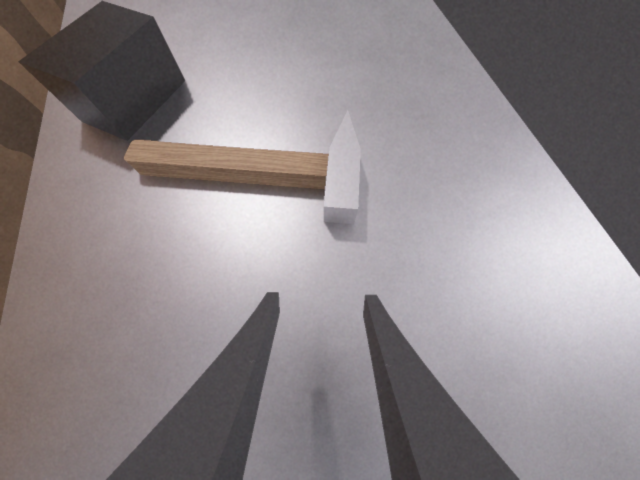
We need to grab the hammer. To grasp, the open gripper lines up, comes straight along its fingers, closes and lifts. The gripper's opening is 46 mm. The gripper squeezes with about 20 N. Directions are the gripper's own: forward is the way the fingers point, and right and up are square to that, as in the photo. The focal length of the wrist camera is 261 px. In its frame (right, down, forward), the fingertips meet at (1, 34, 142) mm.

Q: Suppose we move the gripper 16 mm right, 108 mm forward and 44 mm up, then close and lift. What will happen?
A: It's held firmly, and lifts cleanly.

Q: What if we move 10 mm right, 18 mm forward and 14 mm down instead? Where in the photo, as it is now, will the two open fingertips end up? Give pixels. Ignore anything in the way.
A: (301, 303) and (374, 305)

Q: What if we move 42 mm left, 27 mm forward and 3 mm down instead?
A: (221, 279) and (292, 280)
